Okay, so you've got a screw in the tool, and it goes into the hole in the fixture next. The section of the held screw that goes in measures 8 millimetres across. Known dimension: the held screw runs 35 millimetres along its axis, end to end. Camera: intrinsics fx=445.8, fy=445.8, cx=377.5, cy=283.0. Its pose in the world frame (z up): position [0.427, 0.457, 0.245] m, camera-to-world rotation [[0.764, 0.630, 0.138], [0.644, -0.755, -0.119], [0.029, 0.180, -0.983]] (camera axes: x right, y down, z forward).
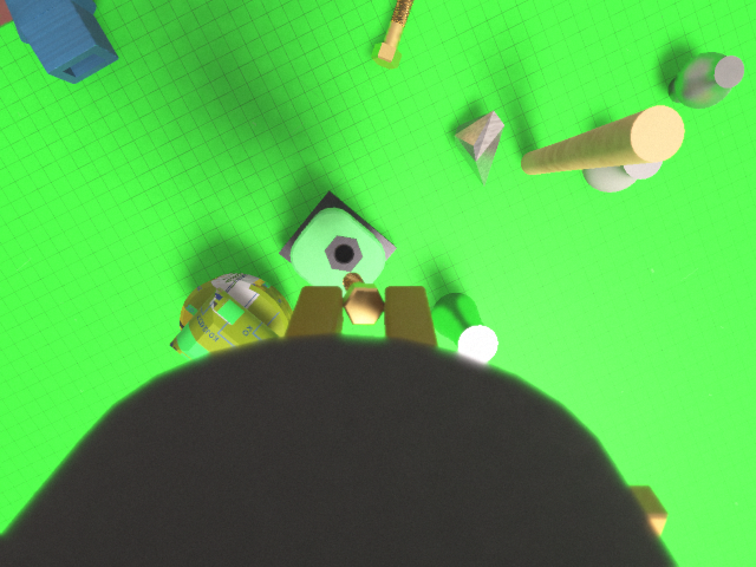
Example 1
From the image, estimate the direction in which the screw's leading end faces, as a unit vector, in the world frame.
[-0.15, -0.04, -0.99]
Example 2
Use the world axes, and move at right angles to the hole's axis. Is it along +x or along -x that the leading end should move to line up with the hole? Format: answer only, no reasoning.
-x
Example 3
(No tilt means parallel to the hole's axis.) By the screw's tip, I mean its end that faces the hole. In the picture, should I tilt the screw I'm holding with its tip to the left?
No
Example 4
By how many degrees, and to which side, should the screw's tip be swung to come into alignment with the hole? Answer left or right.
5 degrees, right
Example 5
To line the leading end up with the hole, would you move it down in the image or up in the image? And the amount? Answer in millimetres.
up, 5 mm
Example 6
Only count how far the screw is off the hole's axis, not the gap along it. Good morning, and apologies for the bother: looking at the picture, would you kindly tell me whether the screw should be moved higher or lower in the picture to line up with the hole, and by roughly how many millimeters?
Higher, by 5 mm
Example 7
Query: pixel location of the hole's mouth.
(343, 254)
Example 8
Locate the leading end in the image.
(352, 281)
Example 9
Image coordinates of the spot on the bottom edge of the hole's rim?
(344, 262)
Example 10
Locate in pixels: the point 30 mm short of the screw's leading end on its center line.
(363, 303)
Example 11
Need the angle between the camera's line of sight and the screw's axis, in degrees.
15°
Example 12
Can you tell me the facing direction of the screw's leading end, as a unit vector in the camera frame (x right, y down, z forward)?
[-0.17, -0.24, 0.95]
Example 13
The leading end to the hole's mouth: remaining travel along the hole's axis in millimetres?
Hard to tell when looking along the axis: about 22 to 44 mm. A side view would settle it.
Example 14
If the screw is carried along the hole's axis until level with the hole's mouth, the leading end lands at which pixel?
(349, 263)
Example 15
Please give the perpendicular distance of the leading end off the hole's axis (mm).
5 mm
